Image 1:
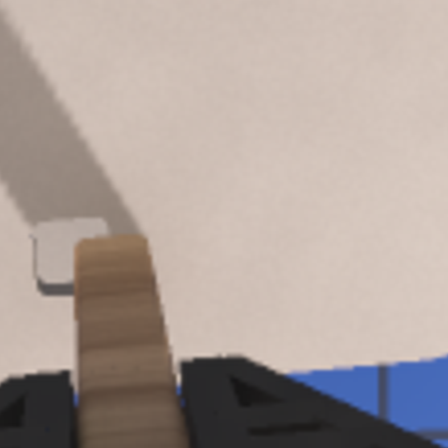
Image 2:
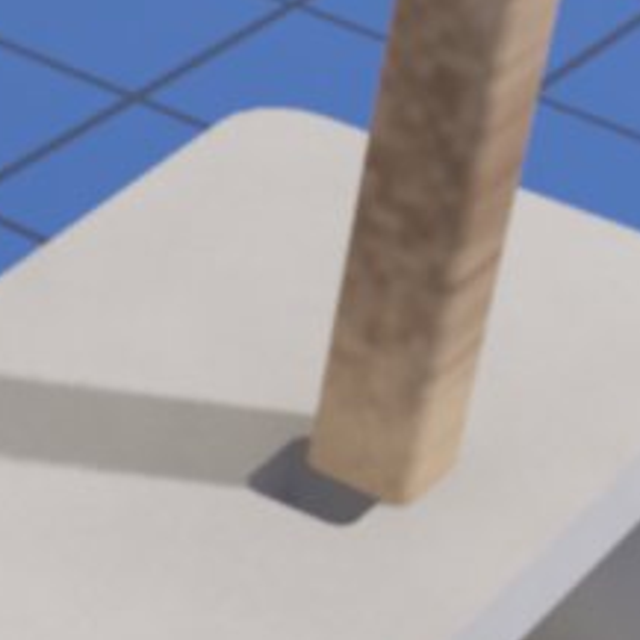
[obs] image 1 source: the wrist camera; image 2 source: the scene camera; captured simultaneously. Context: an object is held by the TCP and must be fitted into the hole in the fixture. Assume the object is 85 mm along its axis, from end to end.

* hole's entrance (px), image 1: (72, 257)
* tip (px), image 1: (113, 272)
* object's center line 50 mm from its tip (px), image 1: (129, 417)
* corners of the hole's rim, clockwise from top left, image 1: (30, 222), (107, 215), (114, 291), (37, 298)
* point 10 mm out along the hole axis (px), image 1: (73, 274)
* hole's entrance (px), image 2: (323, 480)
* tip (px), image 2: (382, 459)
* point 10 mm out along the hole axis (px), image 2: (340, 361)
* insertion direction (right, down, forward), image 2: [-0.04, 0.81, 0.58]
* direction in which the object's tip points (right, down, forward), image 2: [-0.07, 0.79, 0.61]
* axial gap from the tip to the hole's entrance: 0 mm
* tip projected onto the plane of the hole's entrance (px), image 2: (381, 463)
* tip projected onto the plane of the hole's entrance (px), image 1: (113, 271)
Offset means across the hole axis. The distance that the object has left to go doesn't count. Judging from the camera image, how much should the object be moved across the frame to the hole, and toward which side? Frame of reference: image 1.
5 mm toward the left
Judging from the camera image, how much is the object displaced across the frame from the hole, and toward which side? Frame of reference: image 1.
5 mm toward the right
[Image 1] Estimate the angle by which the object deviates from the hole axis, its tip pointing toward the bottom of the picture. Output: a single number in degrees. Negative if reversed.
-2.8
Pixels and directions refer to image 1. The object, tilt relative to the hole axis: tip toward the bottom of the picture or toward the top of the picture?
up
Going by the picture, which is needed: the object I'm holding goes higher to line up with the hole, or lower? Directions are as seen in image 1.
higher
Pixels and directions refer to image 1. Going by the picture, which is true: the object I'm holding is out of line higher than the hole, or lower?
lower
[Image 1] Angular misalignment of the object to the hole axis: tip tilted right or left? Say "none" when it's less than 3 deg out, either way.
none
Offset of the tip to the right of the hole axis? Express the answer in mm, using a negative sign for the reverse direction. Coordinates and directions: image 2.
4
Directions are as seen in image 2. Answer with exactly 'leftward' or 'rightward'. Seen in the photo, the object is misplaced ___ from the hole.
rightward
